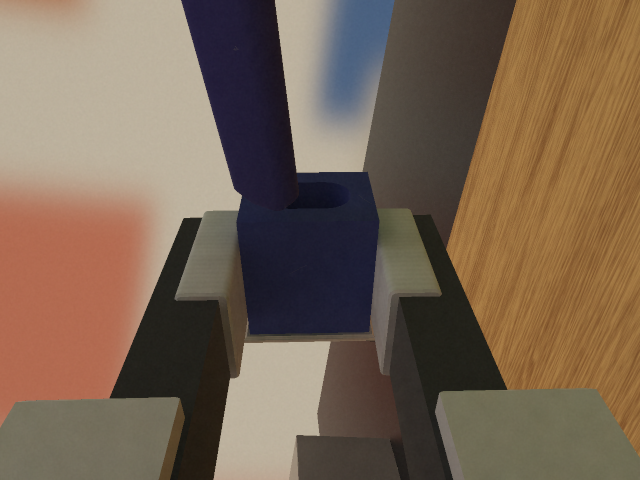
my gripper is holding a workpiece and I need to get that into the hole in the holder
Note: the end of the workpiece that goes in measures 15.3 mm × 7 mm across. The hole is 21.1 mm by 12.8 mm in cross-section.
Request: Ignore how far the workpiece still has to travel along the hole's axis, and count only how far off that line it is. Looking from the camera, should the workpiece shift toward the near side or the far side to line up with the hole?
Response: Far side

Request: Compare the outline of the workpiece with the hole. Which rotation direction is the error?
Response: Clockwise

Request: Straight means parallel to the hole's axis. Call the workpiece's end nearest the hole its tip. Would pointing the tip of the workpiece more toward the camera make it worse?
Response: No

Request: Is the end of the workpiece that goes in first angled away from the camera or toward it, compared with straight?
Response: away

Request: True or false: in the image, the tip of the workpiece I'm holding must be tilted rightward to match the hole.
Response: False

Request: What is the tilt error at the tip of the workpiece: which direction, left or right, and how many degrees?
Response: Right, 4°

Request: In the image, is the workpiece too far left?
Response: Yes

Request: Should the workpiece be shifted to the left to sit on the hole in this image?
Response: No

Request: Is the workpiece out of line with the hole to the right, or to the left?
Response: left
